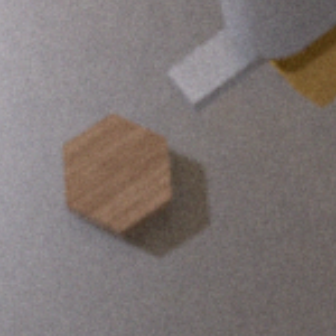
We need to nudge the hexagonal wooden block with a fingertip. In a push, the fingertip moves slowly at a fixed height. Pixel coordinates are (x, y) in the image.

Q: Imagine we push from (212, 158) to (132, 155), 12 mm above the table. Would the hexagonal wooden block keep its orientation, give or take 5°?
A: No
